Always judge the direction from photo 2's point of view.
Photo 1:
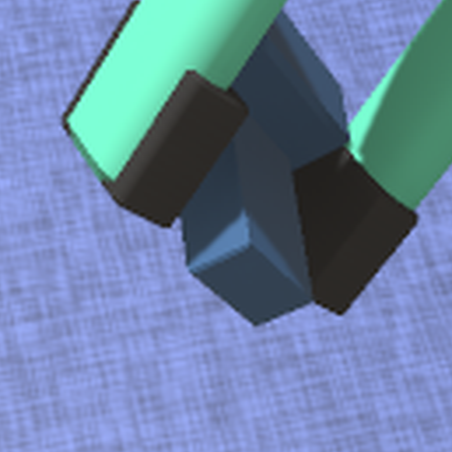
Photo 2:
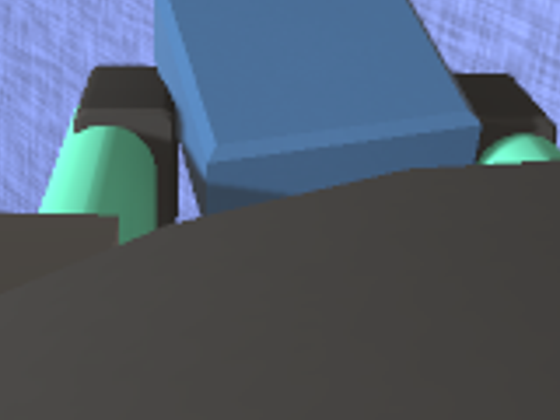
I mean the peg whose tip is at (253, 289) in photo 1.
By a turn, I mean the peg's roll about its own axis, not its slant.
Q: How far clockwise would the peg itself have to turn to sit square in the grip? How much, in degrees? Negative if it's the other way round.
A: 13.0
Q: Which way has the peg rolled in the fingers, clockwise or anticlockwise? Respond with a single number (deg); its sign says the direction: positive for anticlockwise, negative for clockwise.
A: 13.0
